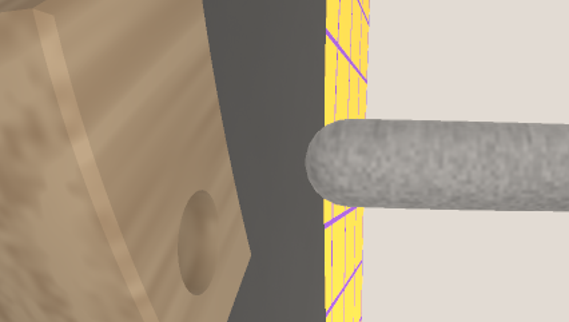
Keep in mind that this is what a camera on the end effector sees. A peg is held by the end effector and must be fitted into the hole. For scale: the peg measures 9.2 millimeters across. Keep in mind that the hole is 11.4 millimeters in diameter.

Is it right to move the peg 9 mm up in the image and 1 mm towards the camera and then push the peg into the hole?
Not yet. That move goes the wrong way. Move the peg 9 mm down in the image and 1 mm towards the camera. Then guide it straight in.

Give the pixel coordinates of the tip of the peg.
[307, 161]

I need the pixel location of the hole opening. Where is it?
[200, 242]

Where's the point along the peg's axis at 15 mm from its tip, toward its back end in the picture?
[450, 165]

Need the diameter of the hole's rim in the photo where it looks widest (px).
105

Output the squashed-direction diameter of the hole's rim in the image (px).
41

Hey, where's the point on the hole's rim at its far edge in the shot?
[219, 240]

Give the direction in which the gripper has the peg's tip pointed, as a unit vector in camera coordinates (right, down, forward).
[-1.00, -0.02, 0.05]

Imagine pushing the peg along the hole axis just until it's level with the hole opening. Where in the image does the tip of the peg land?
[207, 158]
